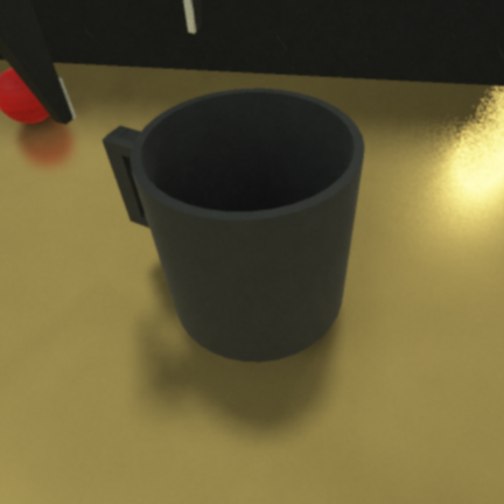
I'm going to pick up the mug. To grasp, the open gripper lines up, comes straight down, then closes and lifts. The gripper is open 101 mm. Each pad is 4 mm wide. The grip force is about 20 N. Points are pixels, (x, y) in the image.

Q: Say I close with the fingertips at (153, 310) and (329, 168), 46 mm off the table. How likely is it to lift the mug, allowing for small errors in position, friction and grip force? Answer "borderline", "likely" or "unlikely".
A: likely
